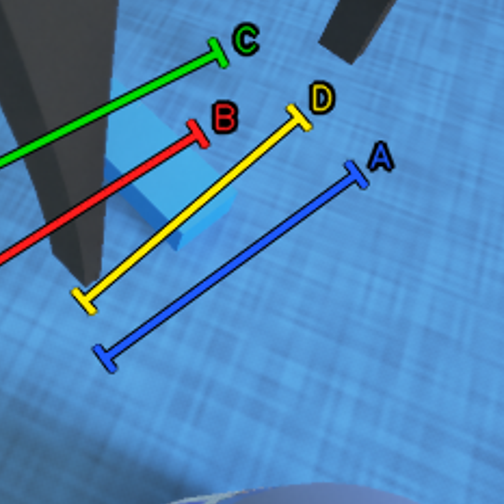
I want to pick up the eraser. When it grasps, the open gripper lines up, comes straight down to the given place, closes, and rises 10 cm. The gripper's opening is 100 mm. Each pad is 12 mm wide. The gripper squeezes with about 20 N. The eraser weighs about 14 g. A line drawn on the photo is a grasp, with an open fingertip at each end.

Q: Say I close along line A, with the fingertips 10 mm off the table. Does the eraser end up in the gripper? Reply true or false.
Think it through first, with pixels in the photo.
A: Open fingertips: (104, 358) and (356, 174)
Way in: clear.
Between the pads: nothing. They close 9 mm to the side of it.
Answer: false
